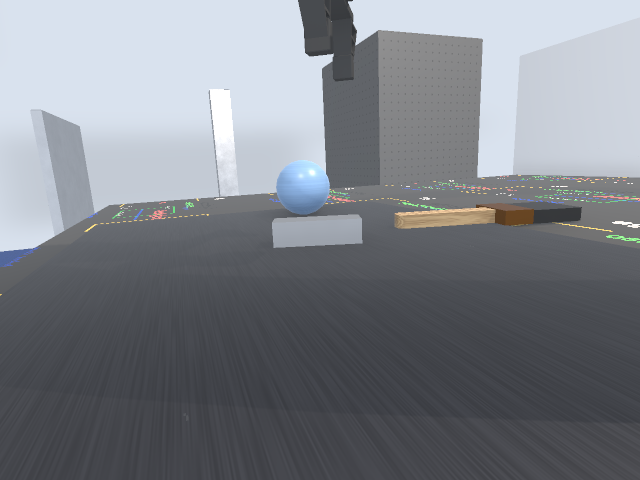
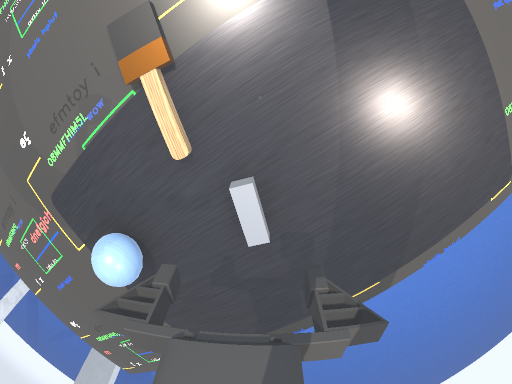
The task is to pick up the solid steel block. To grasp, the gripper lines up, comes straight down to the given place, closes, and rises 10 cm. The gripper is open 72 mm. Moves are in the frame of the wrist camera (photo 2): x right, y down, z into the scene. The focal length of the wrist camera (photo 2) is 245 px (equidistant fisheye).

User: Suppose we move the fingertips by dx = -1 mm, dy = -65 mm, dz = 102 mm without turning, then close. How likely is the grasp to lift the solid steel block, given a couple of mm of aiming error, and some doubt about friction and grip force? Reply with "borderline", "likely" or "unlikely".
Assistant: unlikely

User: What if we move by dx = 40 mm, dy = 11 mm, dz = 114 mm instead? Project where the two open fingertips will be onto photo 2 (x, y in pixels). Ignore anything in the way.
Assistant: (251, 249) and (320, 249)

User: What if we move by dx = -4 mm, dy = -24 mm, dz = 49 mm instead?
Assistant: (192, 224) and (287, 226)
